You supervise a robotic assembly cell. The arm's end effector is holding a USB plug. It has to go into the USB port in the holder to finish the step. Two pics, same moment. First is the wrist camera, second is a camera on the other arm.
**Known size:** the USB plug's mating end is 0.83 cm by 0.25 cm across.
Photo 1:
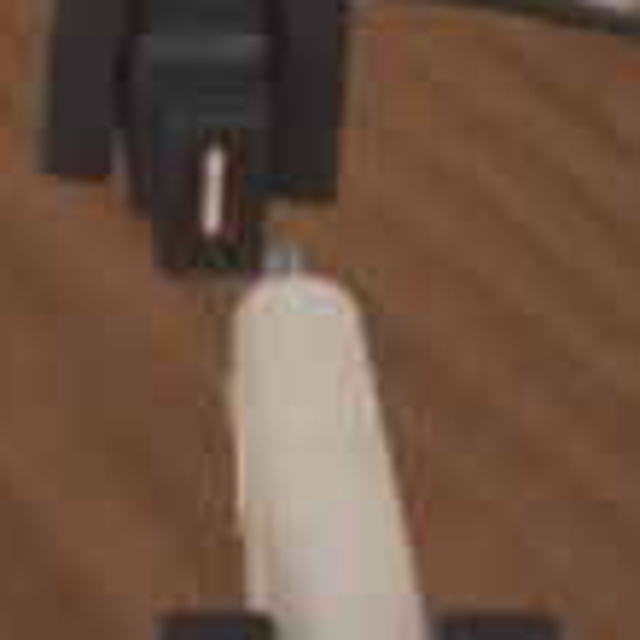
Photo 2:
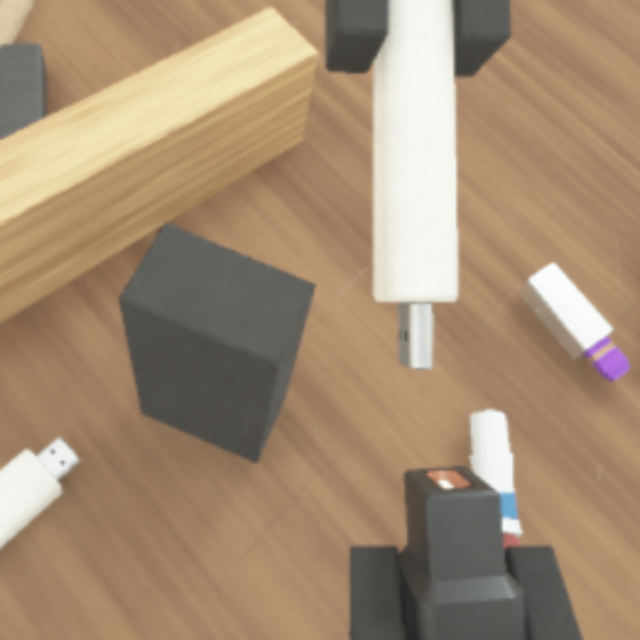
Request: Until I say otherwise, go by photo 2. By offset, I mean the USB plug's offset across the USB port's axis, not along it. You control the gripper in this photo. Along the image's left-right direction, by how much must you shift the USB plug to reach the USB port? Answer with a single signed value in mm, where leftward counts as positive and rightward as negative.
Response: -3 mm
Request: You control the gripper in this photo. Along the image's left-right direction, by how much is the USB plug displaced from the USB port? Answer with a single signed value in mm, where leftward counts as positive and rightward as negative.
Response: +3 mm
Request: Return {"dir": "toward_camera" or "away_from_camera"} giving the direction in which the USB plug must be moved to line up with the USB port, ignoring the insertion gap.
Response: {"dir": "away_from_camera"}
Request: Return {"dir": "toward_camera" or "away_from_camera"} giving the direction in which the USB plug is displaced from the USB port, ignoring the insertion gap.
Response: {"dir": "toward_camera"}
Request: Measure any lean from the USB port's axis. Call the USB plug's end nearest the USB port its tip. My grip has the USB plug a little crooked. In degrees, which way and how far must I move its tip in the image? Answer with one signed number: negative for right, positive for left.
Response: -2.9°
